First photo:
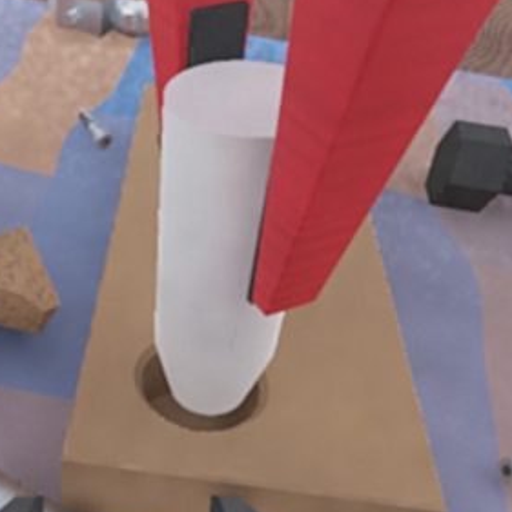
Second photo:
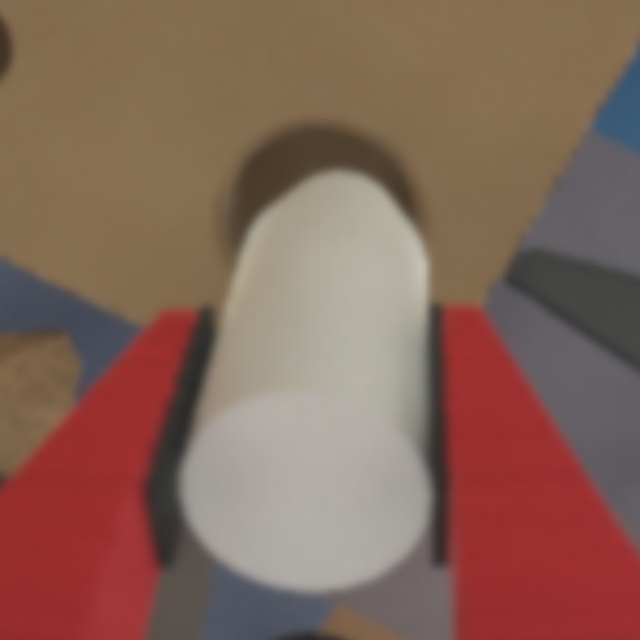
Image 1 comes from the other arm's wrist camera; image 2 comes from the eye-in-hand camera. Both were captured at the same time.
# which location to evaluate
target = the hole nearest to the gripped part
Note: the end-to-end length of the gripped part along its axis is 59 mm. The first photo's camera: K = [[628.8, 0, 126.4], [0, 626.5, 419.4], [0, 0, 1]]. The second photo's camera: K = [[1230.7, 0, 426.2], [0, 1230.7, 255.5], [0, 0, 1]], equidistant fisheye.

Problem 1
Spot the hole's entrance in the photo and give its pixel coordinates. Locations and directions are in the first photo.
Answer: (201, 379)
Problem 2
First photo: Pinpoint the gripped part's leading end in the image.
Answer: (208, 386)
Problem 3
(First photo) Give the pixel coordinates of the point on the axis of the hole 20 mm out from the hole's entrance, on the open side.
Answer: (219, 307)
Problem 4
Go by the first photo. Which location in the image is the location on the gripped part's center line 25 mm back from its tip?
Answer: (221, 292)
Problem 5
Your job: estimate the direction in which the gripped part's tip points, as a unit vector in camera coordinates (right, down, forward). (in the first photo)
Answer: [0.01, 0.63, 0.78]
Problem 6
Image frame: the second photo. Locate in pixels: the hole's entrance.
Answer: (320, 224)
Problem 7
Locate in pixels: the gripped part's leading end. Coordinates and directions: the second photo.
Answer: (339, 225)
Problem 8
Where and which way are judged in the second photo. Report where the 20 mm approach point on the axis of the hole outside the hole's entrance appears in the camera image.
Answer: (310, 280)
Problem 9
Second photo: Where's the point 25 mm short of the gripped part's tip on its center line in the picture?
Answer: (327, 316)
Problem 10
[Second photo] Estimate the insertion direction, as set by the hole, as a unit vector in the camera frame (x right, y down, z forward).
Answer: [-0.03, -0.36, 0.93]
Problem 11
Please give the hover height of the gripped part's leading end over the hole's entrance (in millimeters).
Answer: 1
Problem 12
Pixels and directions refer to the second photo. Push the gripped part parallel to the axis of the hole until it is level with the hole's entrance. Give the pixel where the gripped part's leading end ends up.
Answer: (340, 223)
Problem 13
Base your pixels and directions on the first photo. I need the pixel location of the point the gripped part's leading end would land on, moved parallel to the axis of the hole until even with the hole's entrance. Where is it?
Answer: (207, 388)
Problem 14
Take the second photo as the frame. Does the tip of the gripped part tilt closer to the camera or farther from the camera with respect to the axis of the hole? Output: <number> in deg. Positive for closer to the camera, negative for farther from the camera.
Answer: 5.2
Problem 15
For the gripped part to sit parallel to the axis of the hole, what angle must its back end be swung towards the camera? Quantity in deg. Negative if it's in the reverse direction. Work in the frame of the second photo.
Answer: 5.2
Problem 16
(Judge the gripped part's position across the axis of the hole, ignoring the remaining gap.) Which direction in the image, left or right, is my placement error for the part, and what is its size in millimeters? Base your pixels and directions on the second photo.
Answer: Right, 3 mm
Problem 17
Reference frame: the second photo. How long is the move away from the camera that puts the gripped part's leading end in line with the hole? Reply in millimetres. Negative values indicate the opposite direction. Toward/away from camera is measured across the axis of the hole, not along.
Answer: 0
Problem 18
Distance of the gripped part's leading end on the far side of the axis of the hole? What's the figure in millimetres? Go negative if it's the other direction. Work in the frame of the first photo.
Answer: -2
